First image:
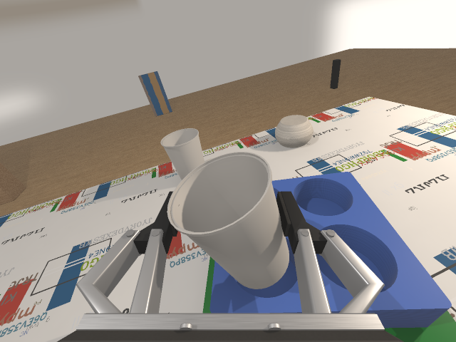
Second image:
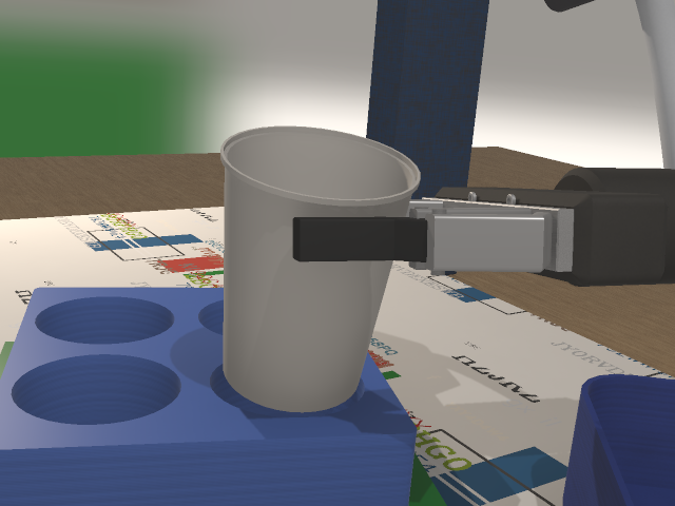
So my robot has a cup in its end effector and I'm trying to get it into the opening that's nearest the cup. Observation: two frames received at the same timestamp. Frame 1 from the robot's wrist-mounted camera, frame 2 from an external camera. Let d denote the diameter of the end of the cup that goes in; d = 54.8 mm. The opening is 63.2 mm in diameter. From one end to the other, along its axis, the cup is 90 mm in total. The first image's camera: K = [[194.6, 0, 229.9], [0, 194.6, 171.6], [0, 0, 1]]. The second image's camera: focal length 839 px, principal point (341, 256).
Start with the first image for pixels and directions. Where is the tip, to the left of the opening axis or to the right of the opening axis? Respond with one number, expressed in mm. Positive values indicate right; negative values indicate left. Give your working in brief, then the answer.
Tip at (258, 255), opening at (264, 259)
Gap along the axis ≈ 7.4 mm
Pushed straight in, it lands at (259, 260)
Its miss has a component of 5.2 px left
Scale that way ≈ 1.09 px/mm
Offset = 5.2 / 1.09 = 4.8 mm
Answer: -4.8
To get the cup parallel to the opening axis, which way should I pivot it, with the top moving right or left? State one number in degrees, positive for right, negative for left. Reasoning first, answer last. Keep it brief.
Tip at (258, 255)
50 mm back along its center line: (238, 222)
If it were straight, that would be at (251, 219)
The difference has a component of 12.8 px left
At about 1.33 px/mm, that's 12.8 / 1.33 = 9.6 mm
Its top leans asin(9.6 / 50) = 11° that way, so its tip points right
Answer: 11
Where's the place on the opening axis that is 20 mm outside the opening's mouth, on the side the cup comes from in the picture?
(262, 247)
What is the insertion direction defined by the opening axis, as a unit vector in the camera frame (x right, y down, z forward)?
[0.19, 0.80, 0.57]
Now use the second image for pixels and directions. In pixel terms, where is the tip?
(291, 369)
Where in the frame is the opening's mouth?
(287, 381)
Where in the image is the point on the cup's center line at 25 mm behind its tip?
(299, 316)
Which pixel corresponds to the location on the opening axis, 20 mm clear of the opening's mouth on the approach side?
(290, 336)
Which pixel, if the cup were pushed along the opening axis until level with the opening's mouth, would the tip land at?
(290, 386)
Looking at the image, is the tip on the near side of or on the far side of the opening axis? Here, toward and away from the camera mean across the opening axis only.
near side
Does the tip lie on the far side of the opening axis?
no
